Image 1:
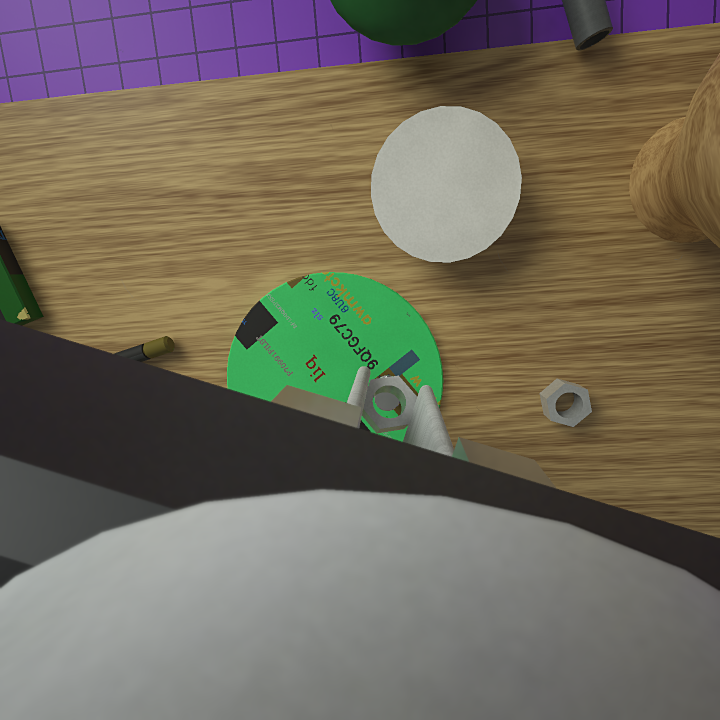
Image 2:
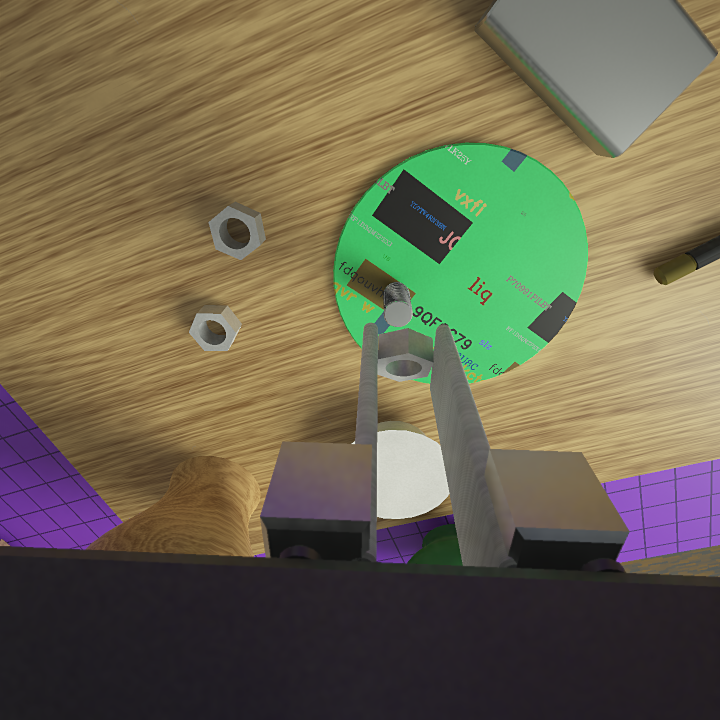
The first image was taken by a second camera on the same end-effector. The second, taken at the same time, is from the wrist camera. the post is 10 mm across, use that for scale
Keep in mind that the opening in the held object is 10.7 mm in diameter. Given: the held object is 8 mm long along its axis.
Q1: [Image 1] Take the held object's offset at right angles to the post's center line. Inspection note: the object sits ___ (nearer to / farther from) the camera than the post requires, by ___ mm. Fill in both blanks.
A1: Nearer to, 2.0 mm
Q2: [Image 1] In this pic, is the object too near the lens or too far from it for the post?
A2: Too near
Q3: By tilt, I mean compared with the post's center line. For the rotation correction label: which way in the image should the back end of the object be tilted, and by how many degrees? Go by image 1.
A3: Left, 8°
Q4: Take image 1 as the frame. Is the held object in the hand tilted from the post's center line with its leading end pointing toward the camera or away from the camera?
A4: away
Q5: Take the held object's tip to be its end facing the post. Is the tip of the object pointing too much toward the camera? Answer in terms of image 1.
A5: No
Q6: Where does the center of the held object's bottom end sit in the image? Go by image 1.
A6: [385, 407]
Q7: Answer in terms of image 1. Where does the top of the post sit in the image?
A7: [387, 399]
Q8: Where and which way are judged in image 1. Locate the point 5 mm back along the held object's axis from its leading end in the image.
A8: [387, 404]
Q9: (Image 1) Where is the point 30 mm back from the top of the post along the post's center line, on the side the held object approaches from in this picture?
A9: [386, 426]
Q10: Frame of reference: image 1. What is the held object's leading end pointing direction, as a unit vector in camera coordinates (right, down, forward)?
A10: [-0.09, 0.36, 0.93]
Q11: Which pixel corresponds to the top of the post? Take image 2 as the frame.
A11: [398, 314]
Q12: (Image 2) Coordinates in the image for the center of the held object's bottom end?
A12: [403, 343]
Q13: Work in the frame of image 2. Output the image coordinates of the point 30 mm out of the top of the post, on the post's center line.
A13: [402, 358]
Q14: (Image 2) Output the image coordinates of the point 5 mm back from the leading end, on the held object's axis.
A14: [403, 357]
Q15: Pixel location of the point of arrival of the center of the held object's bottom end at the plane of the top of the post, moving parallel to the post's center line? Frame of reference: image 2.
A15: [400, 319]
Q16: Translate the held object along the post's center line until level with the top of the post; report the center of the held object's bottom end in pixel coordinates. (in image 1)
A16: [386, 393]
